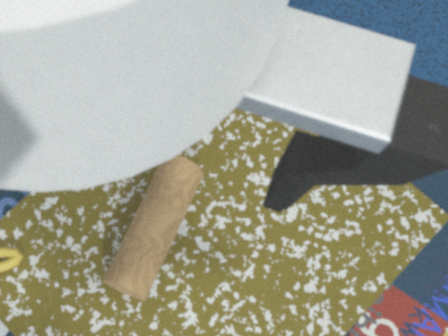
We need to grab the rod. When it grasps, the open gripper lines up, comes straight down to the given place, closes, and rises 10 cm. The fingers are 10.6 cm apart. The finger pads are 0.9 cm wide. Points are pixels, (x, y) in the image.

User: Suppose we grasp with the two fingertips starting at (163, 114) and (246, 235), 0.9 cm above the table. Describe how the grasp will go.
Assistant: It slips out as the fingers close.
